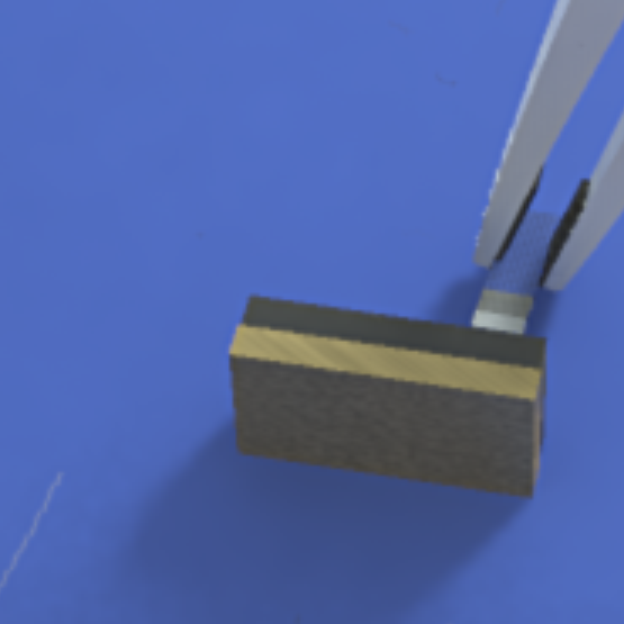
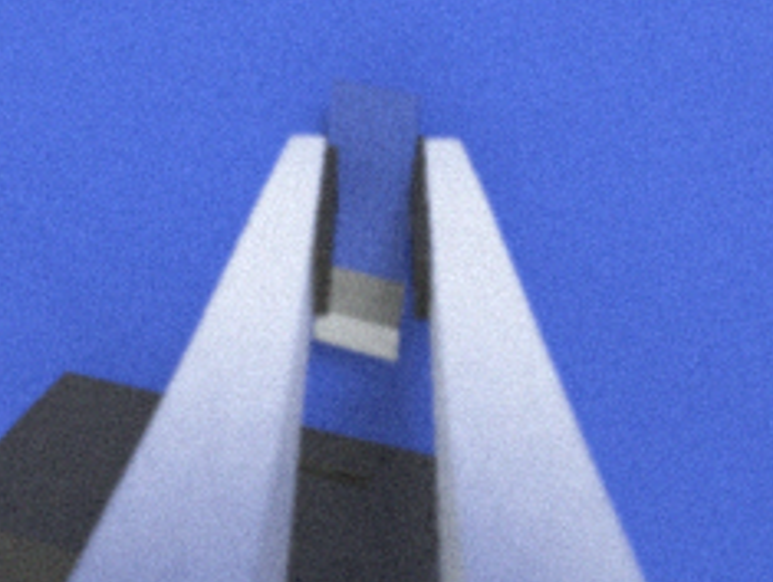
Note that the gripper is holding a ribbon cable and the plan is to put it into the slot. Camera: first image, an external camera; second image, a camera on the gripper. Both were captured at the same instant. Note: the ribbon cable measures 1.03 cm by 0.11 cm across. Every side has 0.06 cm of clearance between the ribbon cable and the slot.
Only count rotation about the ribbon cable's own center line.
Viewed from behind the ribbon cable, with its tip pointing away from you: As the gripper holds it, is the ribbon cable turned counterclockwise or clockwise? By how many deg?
Clockwise, 19°
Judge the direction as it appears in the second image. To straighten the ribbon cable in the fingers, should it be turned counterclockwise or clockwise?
Counterclockwise
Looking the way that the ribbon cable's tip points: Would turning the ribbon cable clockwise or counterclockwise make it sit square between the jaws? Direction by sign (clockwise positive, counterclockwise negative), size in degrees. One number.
-19
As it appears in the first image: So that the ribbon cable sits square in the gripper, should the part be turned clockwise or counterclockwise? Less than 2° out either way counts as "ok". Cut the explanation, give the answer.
Clockwise
